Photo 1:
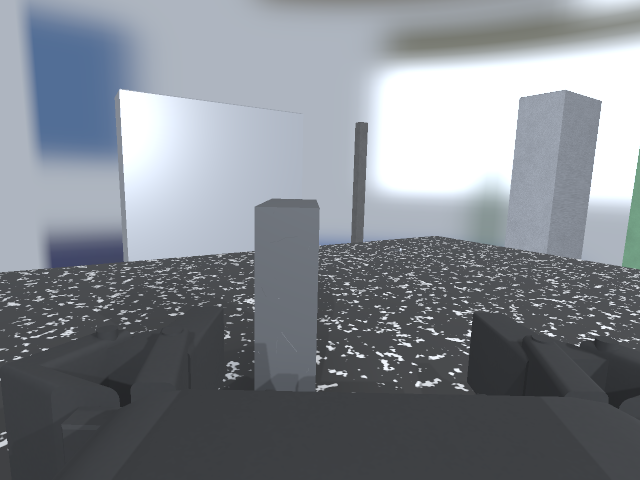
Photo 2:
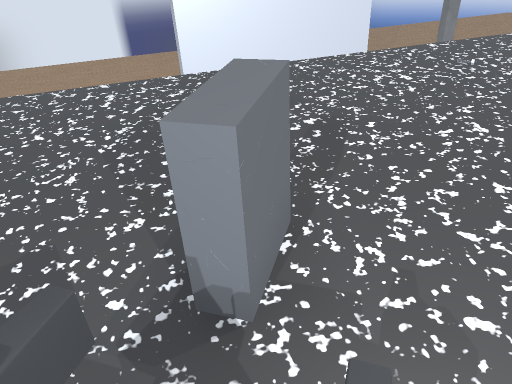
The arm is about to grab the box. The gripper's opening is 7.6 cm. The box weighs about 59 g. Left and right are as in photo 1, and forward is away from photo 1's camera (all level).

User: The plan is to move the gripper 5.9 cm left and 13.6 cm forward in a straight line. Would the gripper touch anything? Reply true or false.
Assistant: true
